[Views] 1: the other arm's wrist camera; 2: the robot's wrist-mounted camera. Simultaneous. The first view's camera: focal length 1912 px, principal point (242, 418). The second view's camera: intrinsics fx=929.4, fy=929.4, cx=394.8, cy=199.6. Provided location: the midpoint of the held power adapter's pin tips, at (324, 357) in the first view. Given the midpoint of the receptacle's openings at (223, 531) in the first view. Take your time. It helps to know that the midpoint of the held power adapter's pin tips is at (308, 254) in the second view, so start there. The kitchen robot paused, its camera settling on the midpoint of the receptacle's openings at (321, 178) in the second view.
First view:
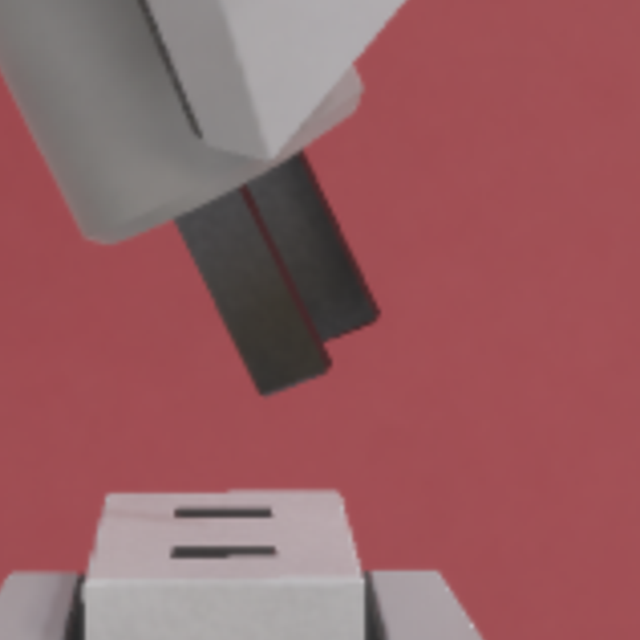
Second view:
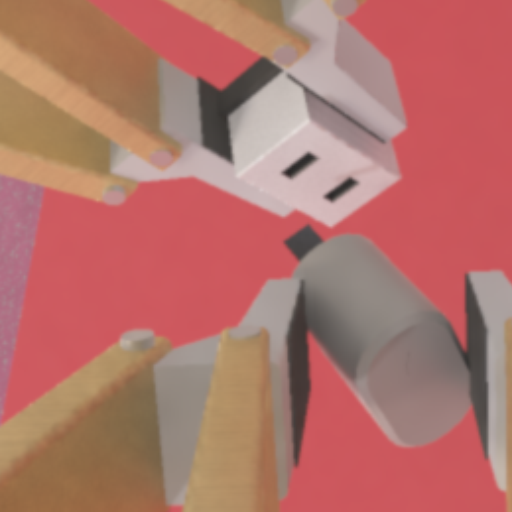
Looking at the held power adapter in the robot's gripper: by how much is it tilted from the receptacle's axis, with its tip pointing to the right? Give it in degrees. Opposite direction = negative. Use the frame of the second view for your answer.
-20
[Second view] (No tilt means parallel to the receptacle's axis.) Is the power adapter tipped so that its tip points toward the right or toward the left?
Its tip points toward the left.
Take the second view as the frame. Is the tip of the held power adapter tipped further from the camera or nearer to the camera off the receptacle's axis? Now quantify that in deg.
Further, 16 deg
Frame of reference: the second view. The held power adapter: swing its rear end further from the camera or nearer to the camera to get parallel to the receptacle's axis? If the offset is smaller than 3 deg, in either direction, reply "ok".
Further
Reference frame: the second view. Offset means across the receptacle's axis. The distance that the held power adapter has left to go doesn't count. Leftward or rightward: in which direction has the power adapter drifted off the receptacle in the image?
Leftward
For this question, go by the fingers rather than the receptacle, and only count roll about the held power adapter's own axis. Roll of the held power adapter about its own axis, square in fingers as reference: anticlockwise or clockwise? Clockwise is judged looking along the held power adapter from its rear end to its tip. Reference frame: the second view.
Anticlockwise
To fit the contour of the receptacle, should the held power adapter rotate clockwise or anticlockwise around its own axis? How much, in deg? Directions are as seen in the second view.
Anticlockwise, 24 deg
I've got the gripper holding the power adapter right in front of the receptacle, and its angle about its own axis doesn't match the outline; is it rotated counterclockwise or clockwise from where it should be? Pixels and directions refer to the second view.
It's rotated 24° clockwise from where it should be.
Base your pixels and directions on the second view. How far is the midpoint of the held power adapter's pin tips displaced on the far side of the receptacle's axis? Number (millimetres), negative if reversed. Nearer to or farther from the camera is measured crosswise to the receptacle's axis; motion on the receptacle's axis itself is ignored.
7
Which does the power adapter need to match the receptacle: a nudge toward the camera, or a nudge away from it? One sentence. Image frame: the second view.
It needs a nudge toward the camera.
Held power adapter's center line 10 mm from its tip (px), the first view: (270, 247)
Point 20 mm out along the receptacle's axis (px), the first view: (221, 287)
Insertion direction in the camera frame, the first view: [0.01, 0.98, 0.19]
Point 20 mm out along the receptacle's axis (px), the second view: (336, 254)
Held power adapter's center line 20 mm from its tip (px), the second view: (354, 307)
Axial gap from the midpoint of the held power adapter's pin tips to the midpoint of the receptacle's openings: 14 mm
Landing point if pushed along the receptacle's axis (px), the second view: (299, 202)
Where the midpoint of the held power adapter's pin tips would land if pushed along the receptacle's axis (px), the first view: (323, 524)
